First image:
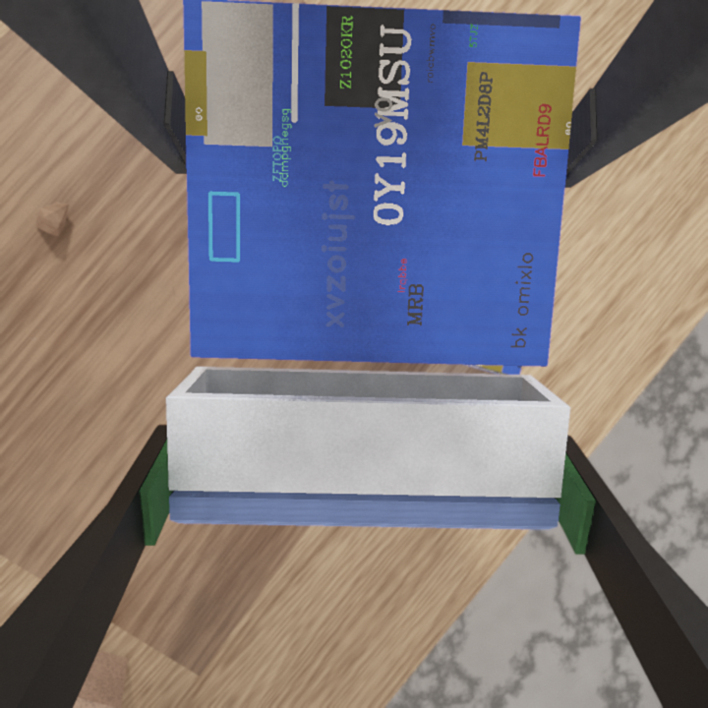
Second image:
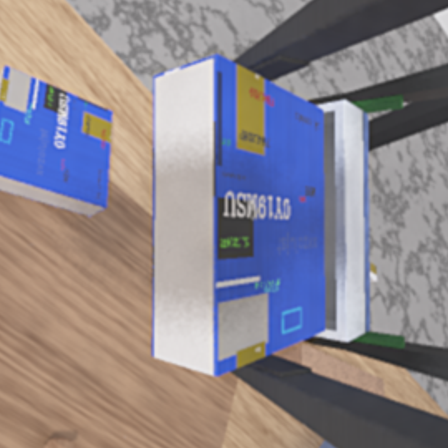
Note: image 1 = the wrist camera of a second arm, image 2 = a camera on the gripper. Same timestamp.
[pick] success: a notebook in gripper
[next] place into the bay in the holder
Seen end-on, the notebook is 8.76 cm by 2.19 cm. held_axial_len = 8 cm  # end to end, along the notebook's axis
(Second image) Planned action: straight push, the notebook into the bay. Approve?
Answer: Yes. It's lined up and straight, so push it straight in.

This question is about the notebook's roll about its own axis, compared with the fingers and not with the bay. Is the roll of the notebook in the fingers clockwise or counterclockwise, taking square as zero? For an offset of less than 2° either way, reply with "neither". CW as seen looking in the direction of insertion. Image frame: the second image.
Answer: neither
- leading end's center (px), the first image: x=368, y=353
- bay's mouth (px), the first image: x=367, y=384
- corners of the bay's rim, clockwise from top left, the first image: x=205, y=369, x=522, y=377, x=551, y=401, x=184, y=392
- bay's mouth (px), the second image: x=303, y=220
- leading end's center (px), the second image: x=295, y=219
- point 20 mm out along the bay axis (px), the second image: x=283, y=219
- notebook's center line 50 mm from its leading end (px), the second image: x=234, y=216
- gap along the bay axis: 8.5 mm
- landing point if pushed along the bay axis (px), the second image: x=303, y=220
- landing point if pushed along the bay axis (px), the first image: x=367, y=384
